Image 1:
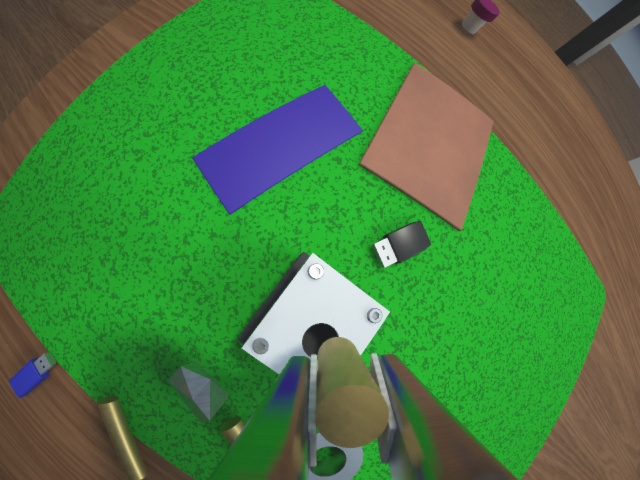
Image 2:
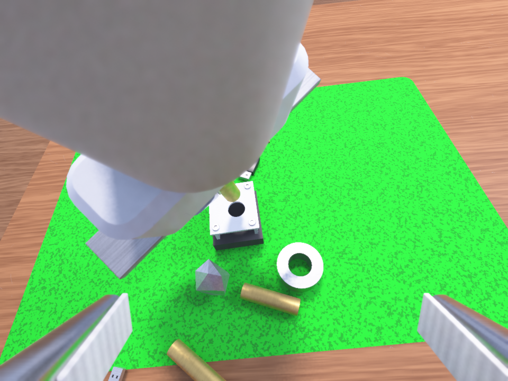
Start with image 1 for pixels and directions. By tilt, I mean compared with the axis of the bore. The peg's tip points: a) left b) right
b
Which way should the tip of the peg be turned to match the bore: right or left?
Left
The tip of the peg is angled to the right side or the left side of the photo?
It is angled to the right side.
